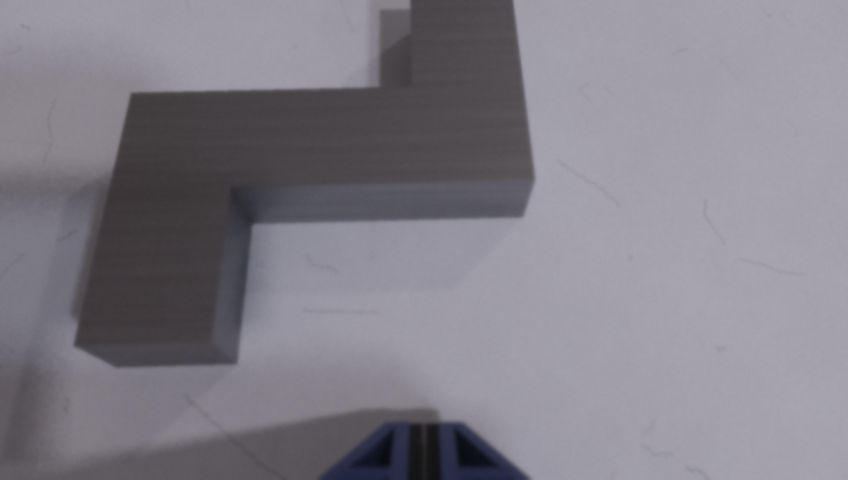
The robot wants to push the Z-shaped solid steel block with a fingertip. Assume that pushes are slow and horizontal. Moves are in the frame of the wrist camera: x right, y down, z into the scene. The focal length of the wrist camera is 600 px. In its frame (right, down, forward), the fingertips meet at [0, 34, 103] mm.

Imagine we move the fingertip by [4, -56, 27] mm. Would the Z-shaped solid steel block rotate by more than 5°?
Yes

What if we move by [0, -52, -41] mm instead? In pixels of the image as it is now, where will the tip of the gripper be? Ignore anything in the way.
[424, 65]

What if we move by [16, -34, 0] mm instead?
[516, 241]
